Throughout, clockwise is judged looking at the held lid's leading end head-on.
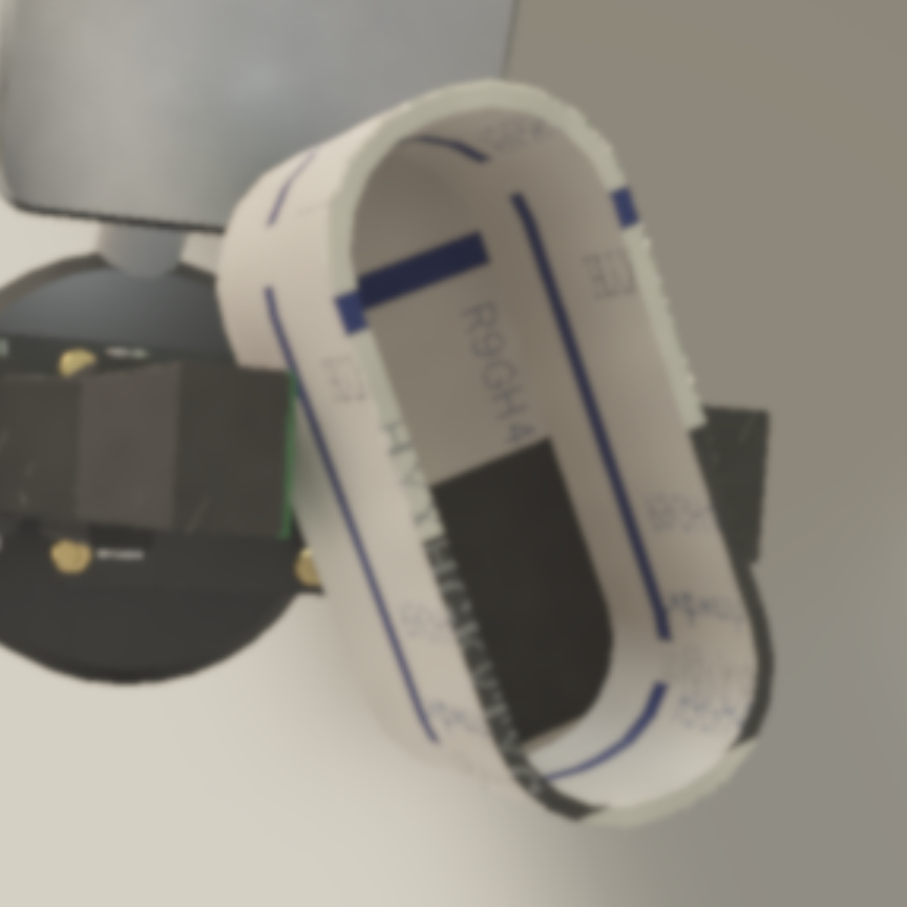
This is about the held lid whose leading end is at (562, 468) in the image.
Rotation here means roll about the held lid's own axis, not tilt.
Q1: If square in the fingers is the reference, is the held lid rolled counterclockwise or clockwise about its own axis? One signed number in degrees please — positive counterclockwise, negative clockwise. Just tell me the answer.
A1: 24.7
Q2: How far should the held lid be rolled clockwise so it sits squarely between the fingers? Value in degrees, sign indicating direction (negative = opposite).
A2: 24.7
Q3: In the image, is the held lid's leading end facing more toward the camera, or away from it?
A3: Toward
